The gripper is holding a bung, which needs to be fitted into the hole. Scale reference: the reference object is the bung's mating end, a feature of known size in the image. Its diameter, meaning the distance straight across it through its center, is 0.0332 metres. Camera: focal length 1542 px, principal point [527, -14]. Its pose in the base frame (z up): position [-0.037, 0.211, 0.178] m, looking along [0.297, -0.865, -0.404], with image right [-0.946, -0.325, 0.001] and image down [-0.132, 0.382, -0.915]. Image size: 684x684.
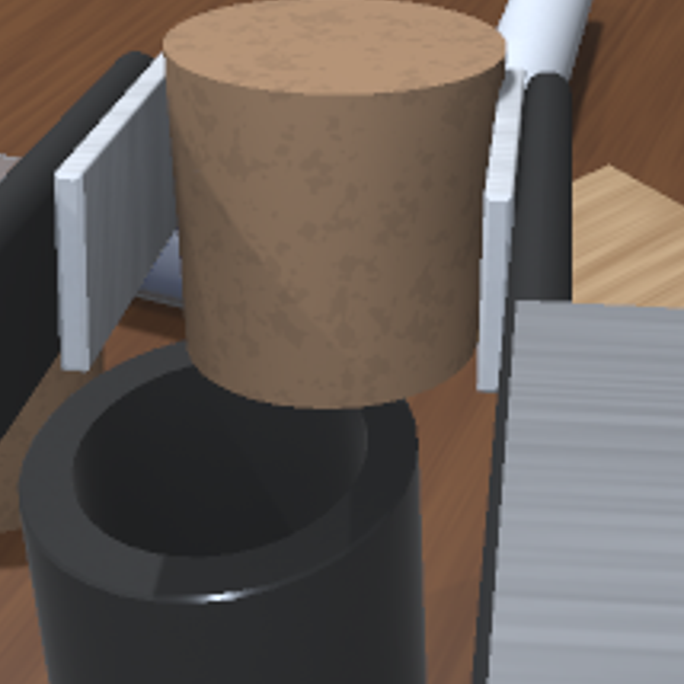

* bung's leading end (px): [333, 334]
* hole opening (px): [222, 449]
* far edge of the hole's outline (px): [219, 360]
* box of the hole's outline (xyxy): [71, 359, 367, 557]
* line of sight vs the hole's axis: 50°
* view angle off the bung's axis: 63°
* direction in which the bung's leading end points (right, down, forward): [-0.04, 0.97, 0.25]
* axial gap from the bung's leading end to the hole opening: 18.4 mm
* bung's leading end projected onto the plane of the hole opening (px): [341, 468]

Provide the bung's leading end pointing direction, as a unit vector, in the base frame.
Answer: [-0.01, 0.17, -0.99]

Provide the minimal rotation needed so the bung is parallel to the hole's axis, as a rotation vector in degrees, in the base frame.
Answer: [-10, -1, 0]

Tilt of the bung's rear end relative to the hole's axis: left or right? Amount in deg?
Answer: 4° right

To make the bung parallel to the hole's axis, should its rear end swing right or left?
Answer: left

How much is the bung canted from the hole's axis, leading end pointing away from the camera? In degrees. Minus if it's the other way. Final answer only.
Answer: -9

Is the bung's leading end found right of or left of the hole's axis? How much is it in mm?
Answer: 13.3 mm right

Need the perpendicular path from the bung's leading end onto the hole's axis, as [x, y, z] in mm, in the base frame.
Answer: [14.4, 1.7, 0.0]

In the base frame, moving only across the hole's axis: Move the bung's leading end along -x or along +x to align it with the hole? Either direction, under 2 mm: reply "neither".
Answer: +x

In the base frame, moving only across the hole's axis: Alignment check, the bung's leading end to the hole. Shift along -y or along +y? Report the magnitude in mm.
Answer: 1.7 mm +y

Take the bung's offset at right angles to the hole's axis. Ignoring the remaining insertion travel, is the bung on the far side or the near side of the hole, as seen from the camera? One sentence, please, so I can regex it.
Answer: It is on the near side.
